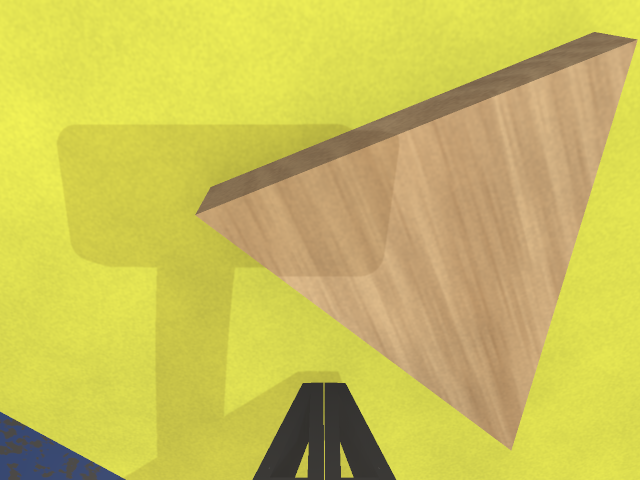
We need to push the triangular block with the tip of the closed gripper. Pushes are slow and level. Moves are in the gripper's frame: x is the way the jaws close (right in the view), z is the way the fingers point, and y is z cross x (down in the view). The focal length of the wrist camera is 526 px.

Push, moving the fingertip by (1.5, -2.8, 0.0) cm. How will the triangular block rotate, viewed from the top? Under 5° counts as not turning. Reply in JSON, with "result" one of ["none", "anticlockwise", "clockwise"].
{"result": "none"}

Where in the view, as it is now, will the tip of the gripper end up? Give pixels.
(406, 286)

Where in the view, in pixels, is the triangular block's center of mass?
(437, 245)

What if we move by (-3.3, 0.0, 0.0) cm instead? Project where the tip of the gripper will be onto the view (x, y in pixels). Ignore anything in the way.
(165, 402)

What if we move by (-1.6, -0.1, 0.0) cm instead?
(245, 397)

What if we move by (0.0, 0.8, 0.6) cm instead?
(324, 413)

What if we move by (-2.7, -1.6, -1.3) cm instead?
(163, 384)
